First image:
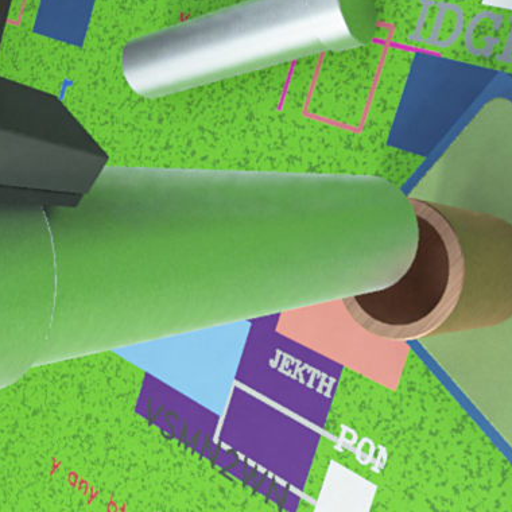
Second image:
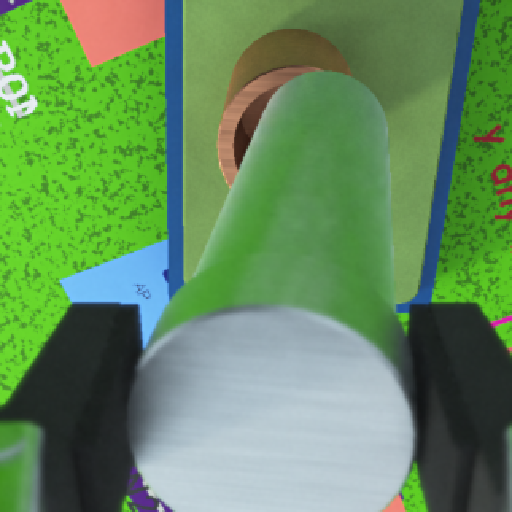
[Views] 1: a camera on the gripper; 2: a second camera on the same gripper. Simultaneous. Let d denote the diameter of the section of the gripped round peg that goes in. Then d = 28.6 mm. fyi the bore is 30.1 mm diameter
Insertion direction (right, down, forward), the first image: [0.49, 0.06, 0.87]
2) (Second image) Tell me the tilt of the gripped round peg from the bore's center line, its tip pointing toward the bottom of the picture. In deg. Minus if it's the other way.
-2
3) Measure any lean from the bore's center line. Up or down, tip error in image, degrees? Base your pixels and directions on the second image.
Up 2°
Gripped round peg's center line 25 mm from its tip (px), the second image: [317, 170]
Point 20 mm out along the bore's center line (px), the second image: [297, 172]
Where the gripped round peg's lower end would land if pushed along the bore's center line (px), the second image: [320, 121]
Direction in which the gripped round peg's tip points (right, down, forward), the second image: [0.10, -0.54, 0.84]
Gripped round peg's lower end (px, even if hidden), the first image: [370, 232]
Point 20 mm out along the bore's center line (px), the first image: [359, 267]
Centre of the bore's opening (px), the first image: [396, 268]
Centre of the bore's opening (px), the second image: [295, 148]
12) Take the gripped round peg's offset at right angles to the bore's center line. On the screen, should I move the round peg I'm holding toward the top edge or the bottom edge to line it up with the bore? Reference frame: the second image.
bottom
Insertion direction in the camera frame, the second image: [0.00, -0.51, 0.86]
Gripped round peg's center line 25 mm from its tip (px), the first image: [313, 238]
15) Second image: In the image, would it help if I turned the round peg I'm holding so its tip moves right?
No
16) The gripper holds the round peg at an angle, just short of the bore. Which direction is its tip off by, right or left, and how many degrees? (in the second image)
Right, 6 degrees
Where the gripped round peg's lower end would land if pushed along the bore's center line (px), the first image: [393, 235]
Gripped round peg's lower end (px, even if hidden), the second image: [323, 135]
